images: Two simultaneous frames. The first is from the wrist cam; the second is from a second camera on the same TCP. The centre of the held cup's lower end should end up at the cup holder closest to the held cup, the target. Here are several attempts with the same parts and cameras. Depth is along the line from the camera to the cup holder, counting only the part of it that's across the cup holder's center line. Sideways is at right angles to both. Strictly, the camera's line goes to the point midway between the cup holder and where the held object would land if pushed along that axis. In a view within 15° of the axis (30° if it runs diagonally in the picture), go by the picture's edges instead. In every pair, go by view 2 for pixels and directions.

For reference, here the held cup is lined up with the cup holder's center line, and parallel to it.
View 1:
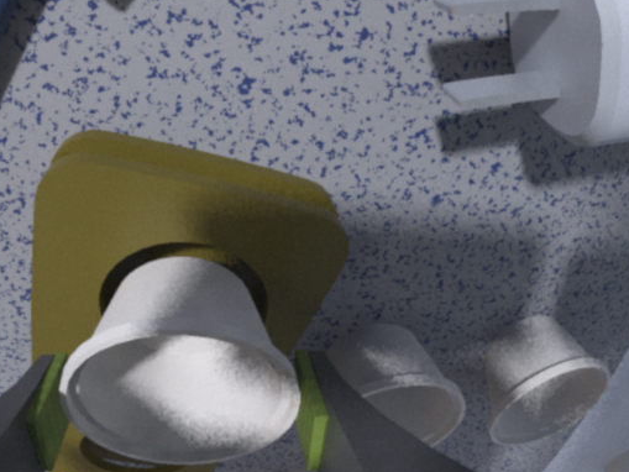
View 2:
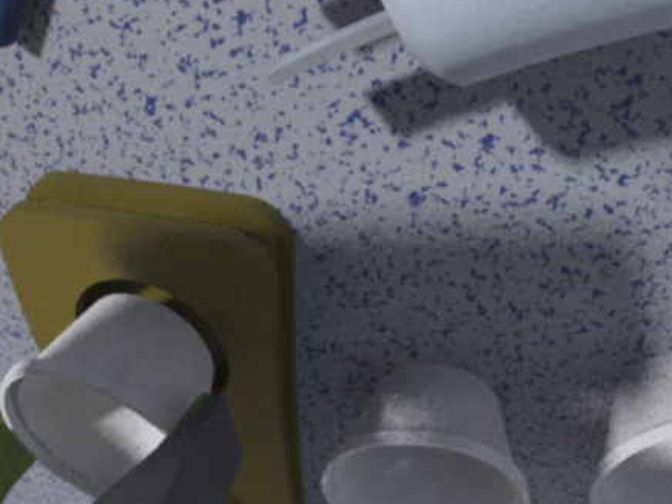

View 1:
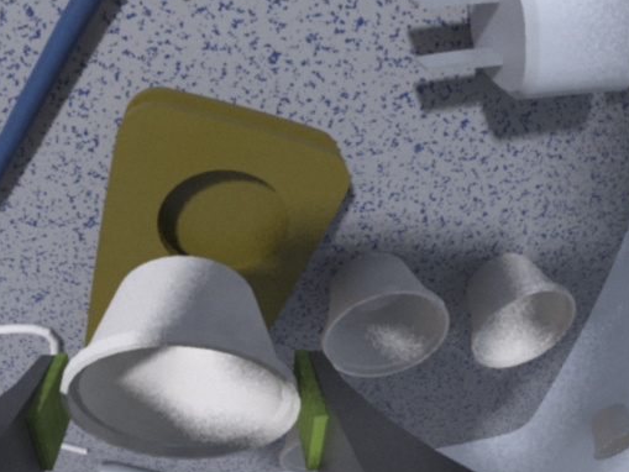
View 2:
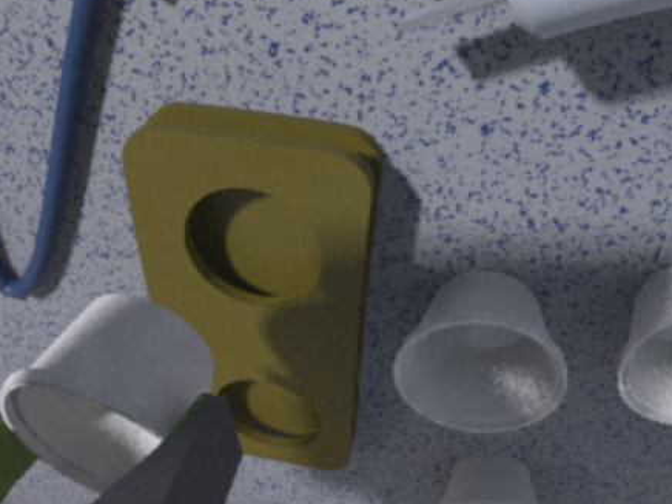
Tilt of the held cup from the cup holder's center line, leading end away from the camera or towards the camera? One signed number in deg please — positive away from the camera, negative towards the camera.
-2
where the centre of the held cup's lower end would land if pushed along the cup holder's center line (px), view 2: [212, 234]

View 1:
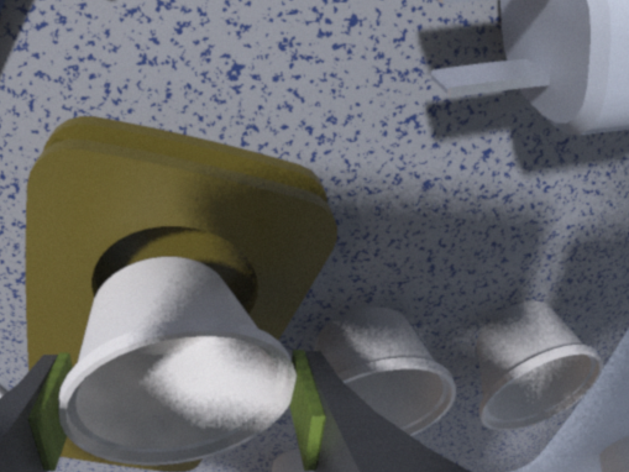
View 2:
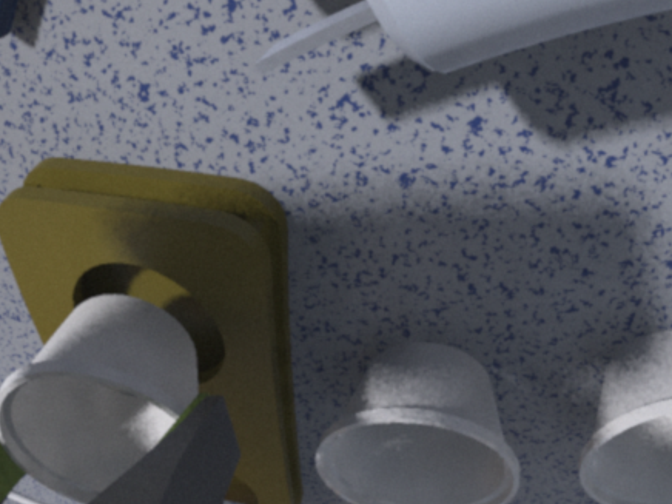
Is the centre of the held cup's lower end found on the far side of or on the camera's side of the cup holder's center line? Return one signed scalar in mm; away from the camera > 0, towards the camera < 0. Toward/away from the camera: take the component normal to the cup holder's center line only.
2
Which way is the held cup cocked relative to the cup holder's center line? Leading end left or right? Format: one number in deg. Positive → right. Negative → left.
-7
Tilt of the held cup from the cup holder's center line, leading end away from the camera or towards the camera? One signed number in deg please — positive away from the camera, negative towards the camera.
9
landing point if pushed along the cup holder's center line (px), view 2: [138, 333]

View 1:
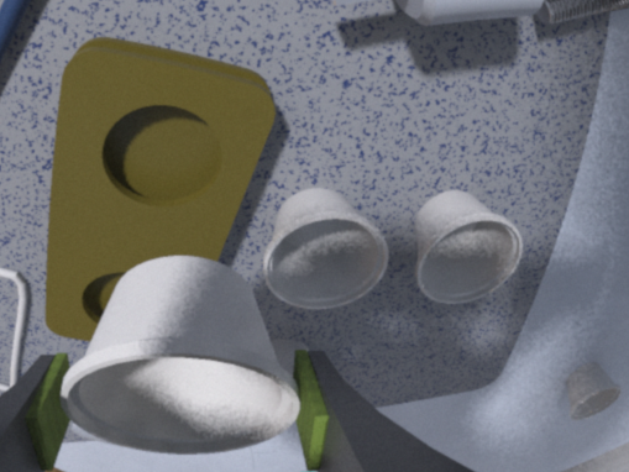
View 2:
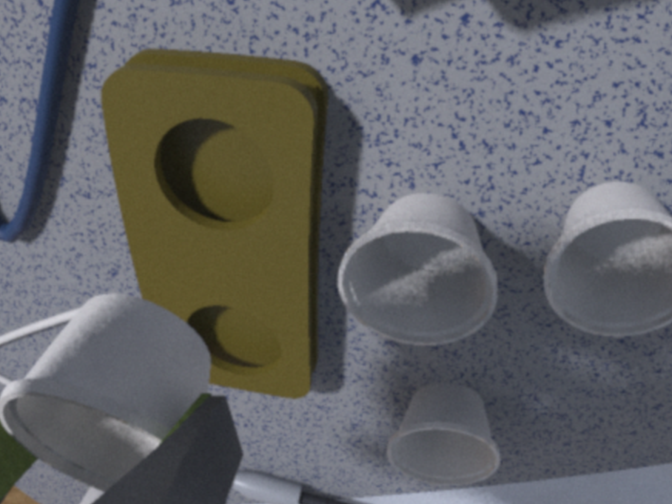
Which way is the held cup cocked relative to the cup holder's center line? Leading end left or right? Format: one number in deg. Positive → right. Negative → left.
-3
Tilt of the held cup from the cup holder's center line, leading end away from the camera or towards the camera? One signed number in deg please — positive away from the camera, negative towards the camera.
-4
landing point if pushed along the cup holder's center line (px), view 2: [238, 174]

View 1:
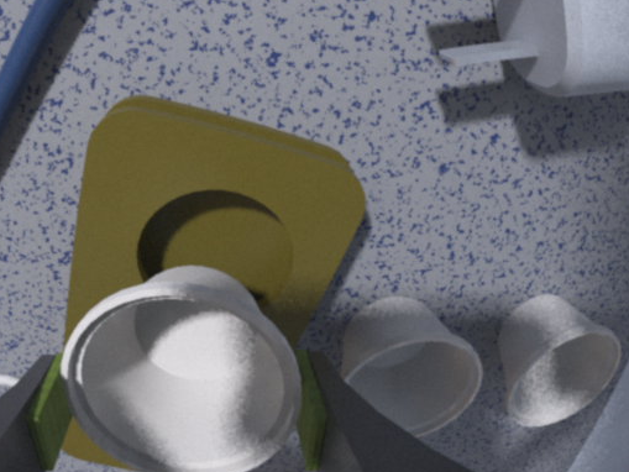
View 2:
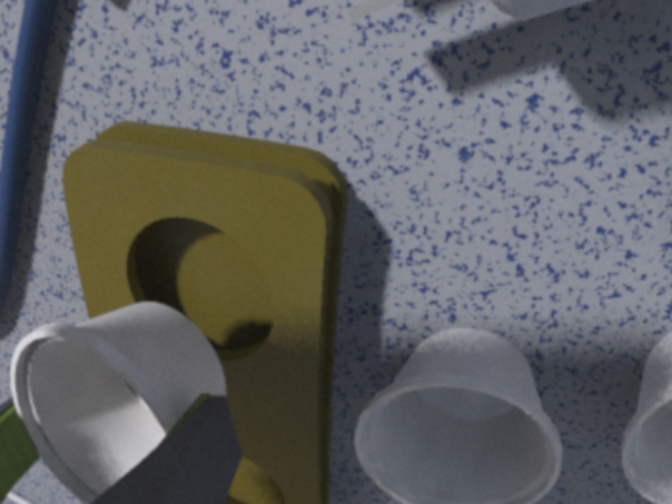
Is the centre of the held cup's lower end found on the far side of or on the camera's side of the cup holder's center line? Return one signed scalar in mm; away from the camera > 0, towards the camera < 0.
7
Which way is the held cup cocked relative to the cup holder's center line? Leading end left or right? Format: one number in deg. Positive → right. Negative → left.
11
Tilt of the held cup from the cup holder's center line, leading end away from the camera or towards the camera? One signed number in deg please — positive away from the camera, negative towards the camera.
4
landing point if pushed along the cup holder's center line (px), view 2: [194, 327]

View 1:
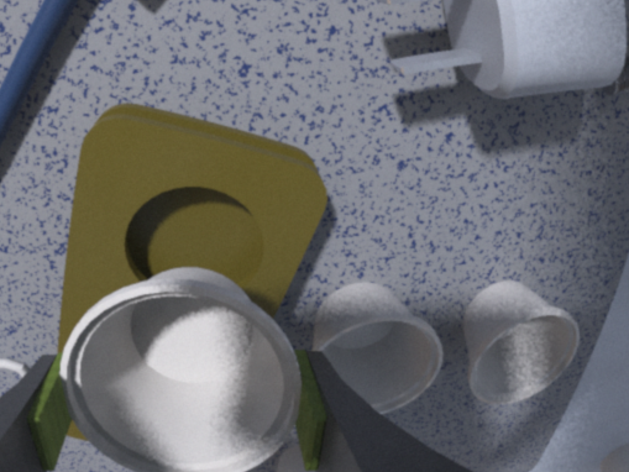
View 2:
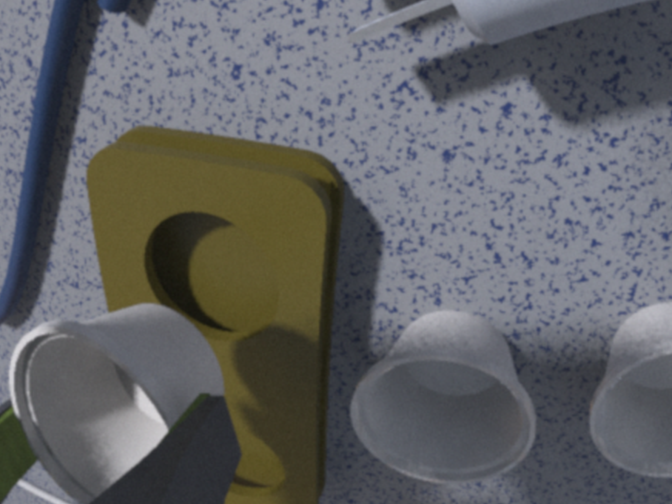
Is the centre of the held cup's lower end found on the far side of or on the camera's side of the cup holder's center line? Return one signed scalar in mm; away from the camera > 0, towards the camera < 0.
2
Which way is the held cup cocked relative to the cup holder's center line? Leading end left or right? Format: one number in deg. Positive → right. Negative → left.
12
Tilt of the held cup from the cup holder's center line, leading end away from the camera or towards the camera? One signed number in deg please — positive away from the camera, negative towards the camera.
7
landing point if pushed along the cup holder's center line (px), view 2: [214, 294]
